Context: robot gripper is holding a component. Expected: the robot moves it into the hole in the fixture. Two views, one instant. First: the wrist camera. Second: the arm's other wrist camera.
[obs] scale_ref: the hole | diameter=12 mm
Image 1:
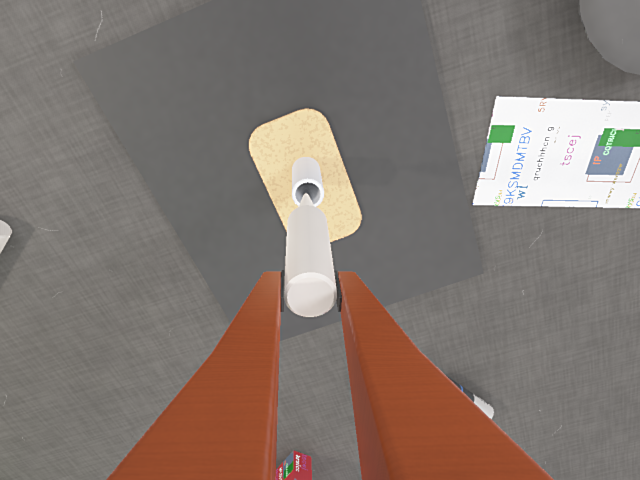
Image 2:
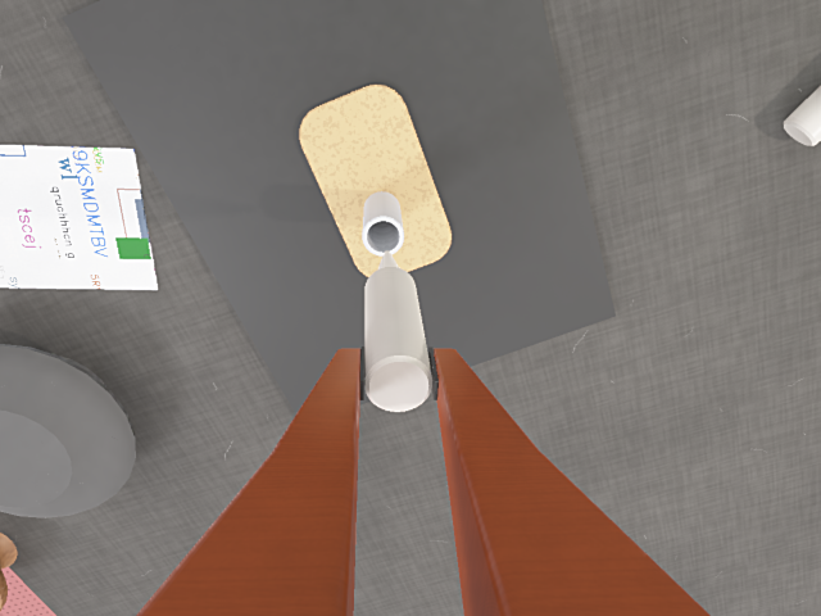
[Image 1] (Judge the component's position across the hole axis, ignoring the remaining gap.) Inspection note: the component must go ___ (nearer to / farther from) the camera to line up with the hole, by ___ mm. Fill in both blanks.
Farther from, 3.0 mm

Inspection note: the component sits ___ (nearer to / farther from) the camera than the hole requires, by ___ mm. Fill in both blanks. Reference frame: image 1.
Nearer to, 3.0 mm

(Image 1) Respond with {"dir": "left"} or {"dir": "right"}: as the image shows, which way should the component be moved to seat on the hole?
{"dir": "right"}
